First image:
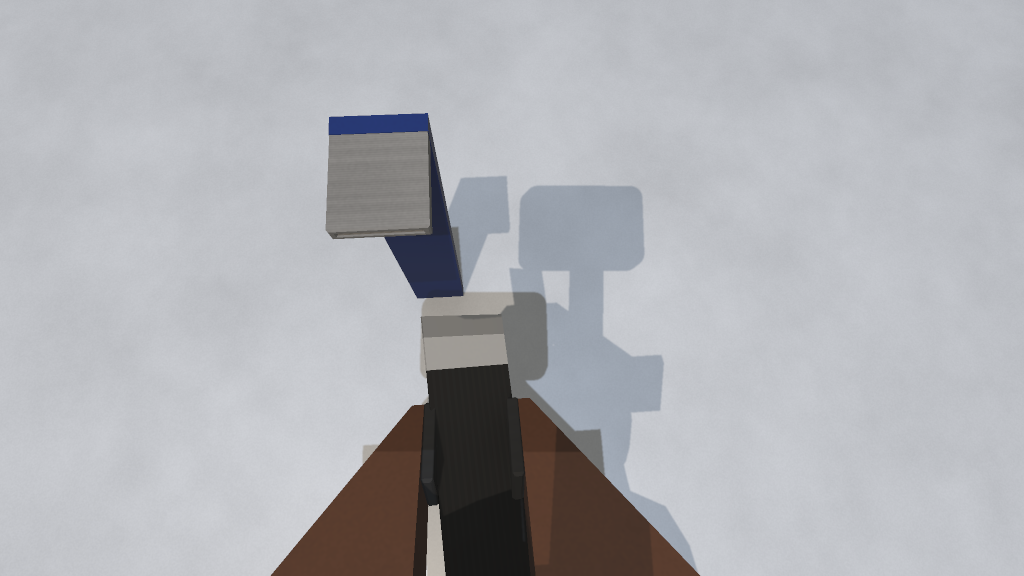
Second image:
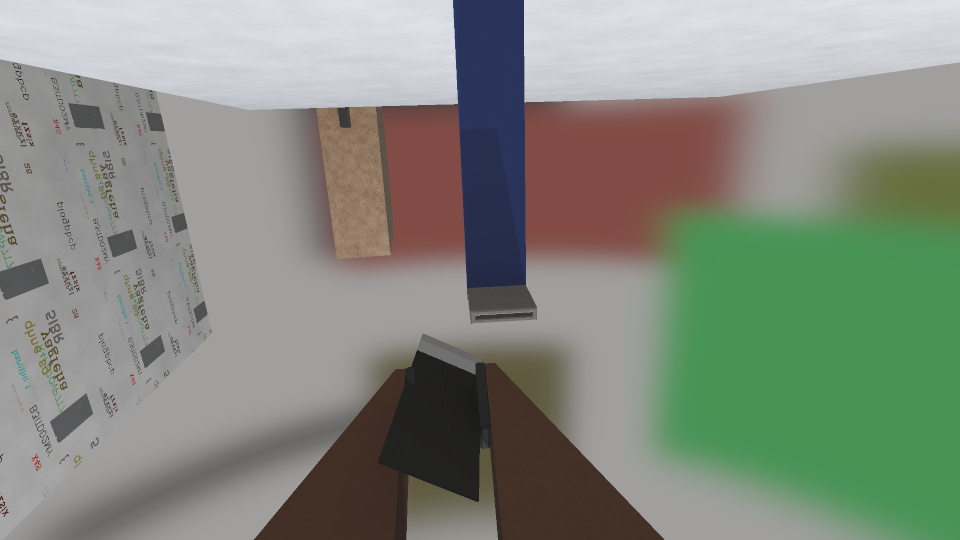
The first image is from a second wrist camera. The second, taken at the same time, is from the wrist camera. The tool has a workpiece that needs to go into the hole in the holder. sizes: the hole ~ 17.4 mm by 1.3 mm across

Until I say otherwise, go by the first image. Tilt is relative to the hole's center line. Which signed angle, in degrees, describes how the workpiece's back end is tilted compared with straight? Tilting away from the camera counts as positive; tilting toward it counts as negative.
+1.9°
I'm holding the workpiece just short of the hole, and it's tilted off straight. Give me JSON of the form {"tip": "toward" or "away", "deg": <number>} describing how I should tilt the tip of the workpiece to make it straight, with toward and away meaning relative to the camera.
{"tip": "away", "deg": 1.9}
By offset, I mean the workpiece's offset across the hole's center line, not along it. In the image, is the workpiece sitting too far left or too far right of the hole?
Right
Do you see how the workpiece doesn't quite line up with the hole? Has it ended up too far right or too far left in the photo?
It's ended up too far right.
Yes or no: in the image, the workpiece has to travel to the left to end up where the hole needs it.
Yes
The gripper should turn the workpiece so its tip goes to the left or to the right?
So the tip goes to the right.
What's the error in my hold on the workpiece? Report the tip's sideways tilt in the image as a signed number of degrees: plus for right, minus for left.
-4.3°
